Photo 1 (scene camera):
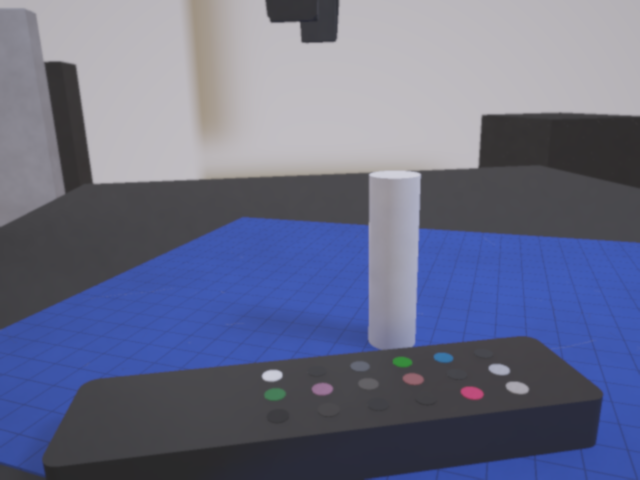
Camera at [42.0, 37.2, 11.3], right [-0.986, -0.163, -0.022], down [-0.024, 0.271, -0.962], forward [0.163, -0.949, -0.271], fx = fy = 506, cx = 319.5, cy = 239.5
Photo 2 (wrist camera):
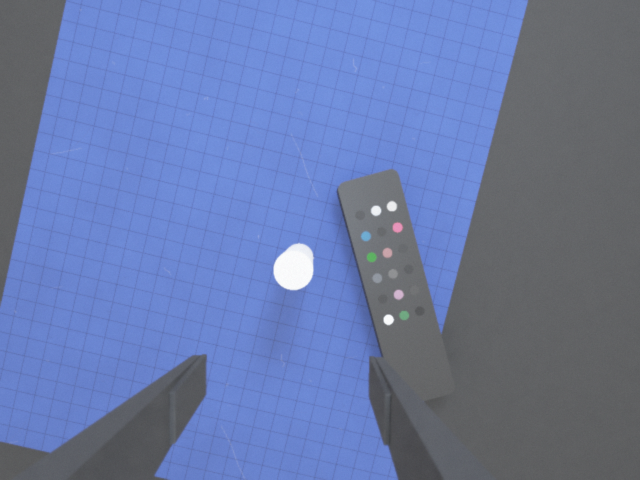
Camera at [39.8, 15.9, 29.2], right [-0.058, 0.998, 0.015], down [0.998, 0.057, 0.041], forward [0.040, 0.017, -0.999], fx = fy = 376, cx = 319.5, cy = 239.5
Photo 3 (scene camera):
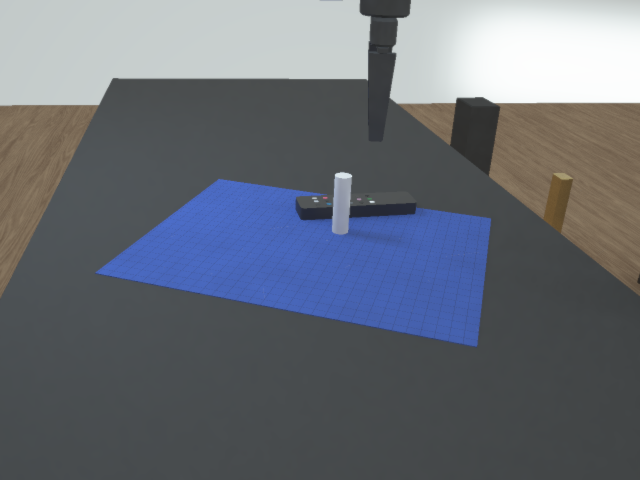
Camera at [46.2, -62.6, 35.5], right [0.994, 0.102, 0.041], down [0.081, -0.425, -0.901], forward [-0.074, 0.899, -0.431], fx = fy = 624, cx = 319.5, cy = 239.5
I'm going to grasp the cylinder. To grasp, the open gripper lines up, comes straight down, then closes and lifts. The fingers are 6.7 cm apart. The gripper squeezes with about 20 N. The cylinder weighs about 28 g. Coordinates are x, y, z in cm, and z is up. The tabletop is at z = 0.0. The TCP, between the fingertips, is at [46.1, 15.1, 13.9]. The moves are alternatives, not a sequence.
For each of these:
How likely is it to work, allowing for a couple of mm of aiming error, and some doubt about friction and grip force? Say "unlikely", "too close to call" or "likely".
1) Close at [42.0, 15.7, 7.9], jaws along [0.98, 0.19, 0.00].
too close to call
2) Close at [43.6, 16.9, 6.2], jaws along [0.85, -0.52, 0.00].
unlikely
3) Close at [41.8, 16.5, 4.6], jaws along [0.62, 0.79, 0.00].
unlikely
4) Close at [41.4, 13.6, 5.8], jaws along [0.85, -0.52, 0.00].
unlikely
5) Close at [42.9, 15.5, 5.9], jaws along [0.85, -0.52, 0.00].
likely
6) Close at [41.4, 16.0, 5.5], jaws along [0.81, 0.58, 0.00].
unlikely
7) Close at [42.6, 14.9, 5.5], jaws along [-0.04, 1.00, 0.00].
likely
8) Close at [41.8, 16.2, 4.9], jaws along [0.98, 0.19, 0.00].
unlikely
